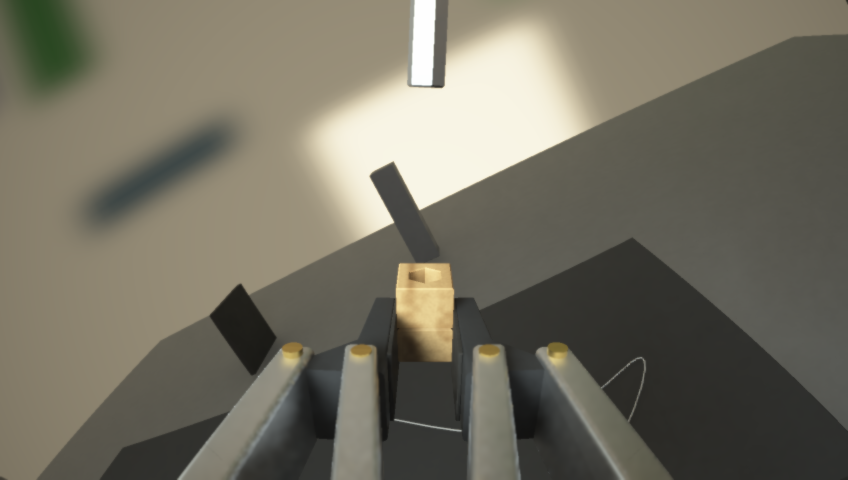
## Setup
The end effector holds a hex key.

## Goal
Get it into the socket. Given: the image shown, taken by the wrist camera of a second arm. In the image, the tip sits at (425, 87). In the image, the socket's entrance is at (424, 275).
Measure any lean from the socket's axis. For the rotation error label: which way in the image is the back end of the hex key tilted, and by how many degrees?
Right, 2.3°

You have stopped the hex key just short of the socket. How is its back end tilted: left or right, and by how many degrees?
Right, 2.3°

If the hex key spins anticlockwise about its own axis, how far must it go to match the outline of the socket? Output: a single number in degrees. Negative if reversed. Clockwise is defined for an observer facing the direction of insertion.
-16.3

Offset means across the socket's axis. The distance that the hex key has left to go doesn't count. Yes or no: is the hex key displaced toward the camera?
Yes

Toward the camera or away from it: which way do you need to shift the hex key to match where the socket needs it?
Away

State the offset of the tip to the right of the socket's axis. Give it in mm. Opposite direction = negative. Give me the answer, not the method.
0.2

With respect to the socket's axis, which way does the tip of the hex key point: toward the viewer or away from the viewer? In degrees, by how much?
toward, 3.8°

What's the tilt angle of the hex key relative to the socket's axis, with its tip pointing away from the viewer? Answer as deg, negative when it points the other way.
-3.8

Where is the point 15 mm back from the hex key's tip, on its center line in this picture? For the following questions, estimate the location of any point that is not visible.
(428, 25)

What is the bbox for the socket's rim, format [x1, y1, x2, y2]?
[409, 268, 440, 282]

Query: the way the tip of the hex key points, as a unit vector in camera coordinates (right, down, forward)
[-0.04, 0.95, 0.30]

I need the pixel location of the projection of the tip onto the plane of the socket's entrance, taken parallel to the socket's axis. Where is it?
(425, 281)
